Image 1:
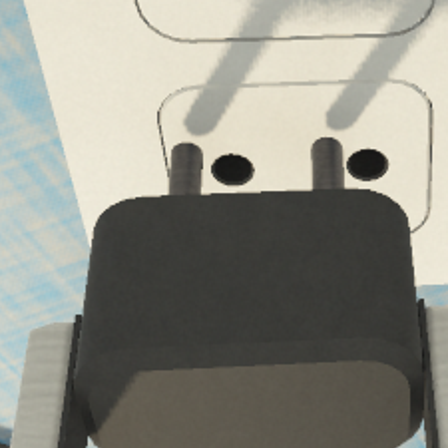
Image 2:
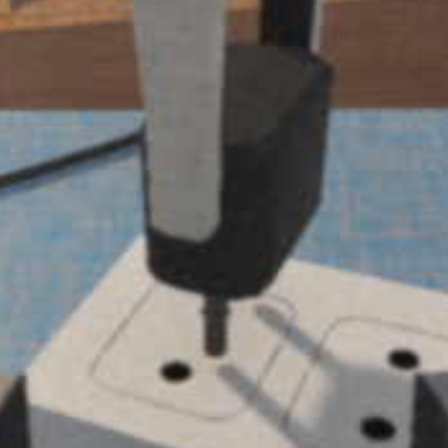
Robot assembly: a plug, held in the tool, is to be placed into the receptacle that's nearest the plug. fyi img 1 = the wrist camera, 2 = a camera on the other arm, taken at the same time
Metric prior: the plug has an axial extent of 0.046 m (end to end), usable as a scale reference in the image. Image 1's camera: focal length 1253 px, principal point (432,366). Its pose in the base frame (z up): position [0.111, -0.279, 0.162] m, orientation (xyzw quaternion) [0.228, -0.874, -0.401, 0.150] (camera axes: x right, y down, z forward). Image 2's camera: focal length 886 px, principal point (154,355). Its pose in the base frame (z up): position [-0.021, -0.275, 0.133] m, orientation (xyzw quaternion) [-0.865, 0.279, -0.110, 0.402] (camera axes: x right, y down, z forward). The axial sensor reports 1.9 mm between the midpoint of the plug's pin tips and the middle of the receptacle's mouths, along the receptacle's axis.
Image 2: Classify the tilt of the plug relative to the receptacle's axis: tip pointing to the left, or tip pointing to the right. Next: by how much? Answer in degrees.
0°

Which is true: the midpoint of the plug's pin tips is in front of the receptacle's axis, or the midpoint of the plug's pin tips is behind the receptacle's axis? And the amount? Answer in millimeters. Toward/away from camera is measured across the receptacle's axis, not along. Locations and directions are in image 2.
behind, 3.3 mm

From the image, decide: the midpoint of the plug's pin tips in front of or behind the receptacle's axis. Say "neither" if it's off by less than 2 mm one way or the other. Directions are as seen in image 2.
behind

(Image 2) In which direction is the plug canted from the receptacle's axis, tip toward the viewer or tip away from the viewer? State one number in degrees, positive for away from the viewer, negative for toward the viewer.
0

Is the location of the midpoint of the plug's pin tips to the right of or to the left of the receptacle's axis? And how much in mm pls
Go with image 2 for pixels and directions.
right, 7.0 mm

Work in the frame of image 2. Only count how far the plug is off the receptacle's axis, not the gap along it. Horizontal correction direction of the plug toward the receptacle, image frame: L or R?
L
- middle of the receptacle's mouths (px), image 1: (300,167)
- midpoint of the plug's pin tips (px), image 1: (257,149)
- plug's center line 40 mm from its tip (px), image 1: (254,375)
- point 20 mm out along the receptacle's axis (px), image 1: (302,269)
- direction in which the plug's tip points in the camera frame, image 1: [-0.08, -0.77, 0.63]
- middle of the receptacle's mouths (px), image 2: (196,340)
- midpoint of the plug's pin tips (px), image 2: (234,321)
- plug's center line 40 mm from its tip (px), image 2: (240,124)
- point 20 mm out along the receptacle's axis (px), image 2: (196,251)
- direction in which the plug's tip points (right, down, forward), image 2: [0.03, 0.76, 0.65]
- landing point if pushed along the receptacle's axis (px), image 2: (234,329)
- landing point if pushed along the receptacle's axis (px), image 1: (257,140)
